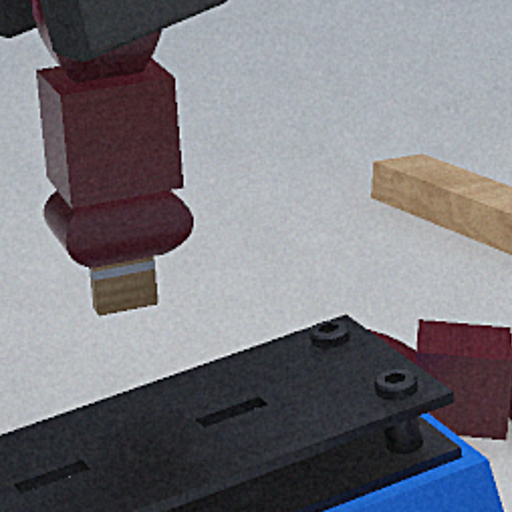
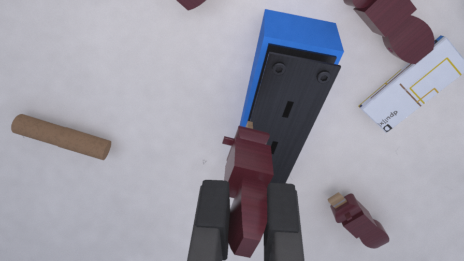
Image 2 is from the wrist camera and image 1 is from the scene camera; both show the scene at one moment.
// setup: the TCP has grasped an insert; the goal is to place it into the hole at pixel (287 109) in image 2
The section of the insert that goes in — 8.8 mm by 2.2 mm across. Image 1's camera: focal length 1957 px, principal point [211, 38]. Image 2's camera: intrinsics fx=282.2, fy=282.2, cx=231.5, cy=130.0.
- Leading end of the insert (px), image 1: [126, 307]
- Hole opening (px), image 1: [231, 411]
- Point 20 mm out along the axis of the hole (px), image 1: [208, 277]
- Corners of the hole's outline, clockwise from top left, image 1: [195, 419], [259, 396], [268, 404], [204, 427]
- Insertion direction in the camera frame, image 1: [0.16, 0.94, 0.30]
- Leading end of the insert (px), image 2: [247, 128]
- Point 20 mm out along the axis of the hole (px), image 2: [291, 138]
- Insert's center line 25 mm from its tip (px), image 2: [247, 167]
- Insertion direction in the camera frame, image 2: [0.06, -0.66, 0.75]
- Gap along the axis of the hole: 11 mm
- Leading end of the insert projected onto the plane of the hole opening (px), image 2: [247, 113]
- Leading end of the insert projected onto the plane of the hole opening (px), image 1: [139, 378]
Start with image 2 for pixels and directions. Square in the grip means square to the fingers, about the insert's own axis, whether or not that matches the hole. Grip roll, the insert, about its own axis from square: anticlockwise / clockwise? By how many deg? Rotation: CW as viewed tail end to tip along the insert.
16.0 degrees clockwise
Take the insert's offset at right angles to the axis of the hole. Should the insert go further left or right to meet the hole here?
right
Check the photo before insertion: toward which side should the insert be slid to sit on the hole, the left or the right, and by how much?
The right, 19 mm
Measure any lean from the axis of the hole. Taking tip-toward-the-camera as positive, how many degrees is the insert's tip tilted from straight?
-4.9 degrees
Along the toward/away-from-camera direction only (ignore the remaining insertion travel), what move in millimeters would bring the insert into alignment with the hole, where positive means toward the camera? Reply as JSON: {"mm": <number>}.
{"mm": 1}
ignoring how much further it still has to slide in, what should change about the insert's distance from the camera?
make it closer
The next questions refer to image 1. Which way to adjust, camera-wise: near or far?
Near.
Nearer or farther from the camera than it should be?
farther
